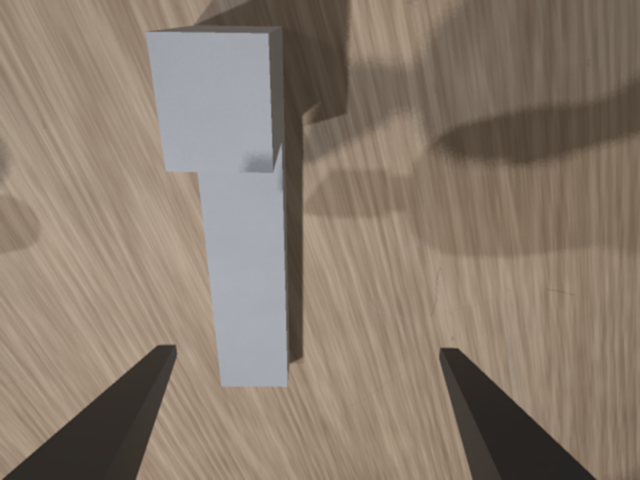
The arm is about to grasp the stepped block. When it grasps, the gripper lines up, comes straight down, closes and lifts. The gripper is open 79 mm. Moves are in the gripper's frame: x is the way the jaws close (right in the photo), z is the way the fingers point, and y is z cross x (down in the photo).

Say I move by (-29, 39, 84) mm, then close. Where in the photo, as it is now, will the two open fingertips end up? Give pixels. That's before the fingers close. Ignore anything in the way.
(173, 299) and (331, 301)

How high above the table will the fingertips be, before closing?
2 mm

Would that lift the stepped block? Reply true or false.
true

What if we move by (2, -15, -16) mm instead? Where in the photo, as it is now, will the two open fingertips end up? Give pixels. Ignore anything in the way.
(161, 345) and (471, 349)

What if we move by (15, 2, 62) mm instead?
(254, 256) and (440, 259)

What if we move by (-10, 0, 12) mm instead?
(156, 323) and (401, 326)
